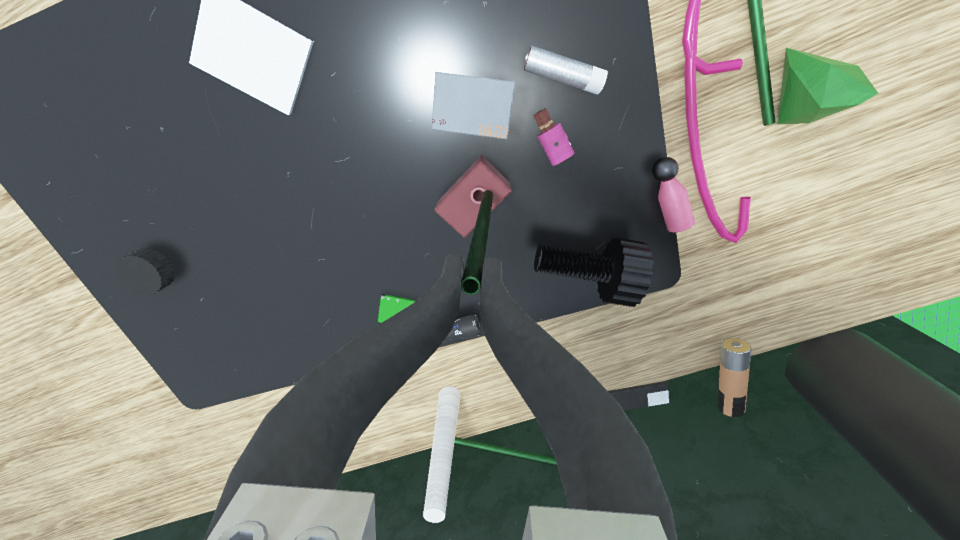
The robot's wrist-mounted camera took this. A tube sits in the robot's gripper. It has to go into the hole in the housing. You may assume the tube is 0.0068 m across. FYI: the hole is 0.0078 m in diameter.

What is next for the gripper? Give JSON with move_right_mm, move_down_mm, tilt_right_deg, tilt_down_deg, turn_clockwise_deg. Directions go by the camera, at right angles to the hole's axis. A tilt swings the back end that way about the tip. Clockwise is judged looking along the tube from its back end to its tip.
{"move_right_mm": -5.9, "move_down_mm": 0.6, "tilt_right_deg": 2, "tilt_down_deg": 1, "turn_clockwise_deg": 0}
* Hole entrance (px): (478, 195)
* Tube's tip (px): (488, 195)
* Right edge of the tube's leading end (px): (493, 195)
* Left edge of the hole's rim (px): (472, 195)
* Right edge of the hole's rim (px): (484, 195)
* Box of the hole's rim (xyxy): [472, 189, 484, 201]
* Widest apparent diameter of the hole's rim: 12 px
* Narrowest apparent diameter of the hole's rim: 12 px
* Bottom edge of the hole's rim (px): (478, 201)
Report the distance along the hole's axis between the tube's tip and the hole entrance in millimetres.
Can't tell exactly from nearly end-on: roughly 0 to 21 mm. A look from the side would help.
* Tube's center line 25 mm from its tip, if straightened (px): (487, 205)
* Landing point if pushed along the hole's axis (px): (488, 194)
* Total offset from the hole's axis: 6 mm
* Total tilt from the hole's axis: 3°
